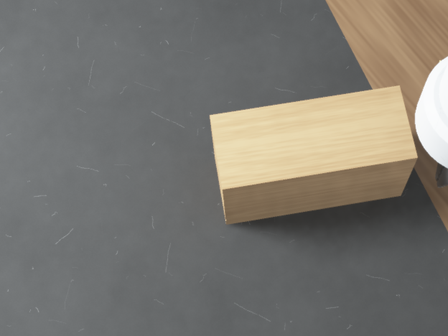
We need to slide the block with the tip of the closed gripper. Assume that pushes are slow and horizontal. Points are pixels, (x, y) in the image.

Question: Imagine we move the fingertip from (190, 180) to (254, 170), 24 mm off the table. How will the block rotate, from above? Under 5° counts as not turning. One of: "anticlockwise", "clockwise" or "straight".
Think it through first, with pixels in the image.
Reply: In the image, it goes mostly right.
The center of mass is at (309, 157). Projected to the push's height, it's at (309, 163).
The push's line passes through the center of mass.
Pushing right, through the center of mass, slides it with almost no turn.
Answer: straight
